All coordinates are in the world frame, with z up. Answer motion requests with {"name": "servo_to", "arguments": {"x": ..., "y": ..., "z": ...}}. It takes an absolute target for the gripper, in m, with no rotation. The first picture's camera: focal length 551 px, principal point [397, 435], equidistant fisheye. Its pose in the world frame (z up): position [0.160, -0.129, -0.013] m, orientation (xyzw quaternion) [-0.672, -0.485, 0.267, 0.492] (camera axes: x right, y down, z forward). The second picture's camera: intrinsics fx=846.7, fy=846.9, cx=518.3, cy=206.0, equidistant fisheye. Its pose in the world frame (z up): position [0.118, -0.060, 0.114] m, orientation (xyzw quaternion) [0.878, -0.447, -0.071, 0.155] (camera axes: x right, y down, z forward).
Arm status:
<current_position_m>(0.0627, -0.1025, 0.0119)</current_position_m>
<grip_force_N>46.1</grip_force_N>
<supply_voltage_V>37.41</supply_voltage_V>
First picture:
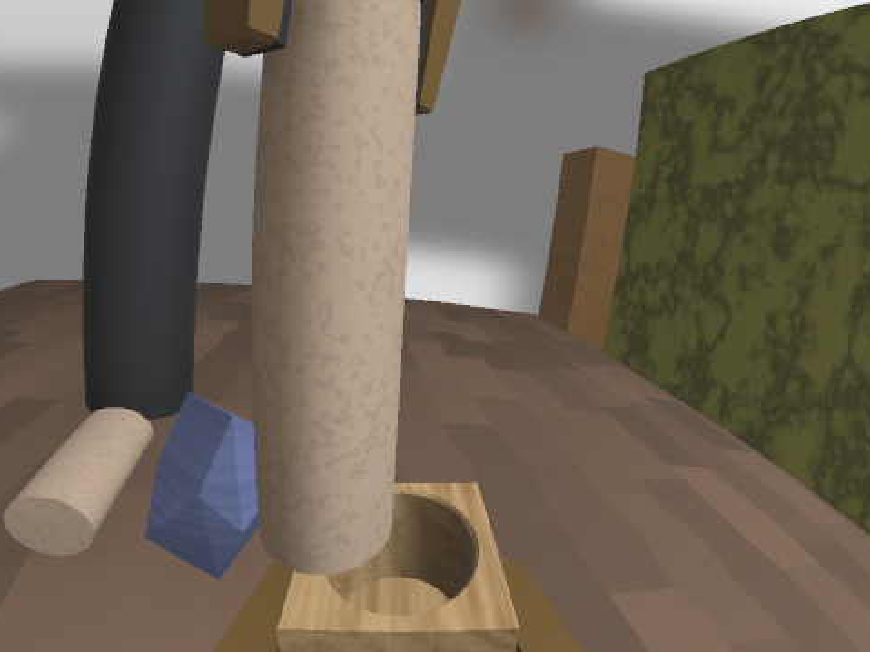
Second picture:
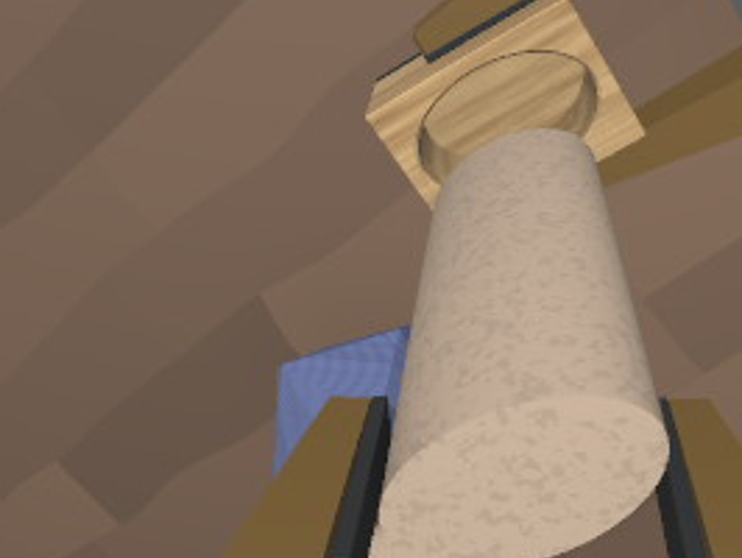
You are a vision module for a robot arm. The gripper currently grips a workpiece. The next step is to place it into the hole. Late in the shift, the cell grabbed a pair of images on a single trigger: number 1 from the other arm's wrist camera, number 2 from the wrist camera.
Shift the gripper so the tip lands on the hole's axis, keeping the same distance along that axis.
{"name": "servo_to", "arguments": {"x": 0.0748, "y": -0.0919, "z": 0.0138}}
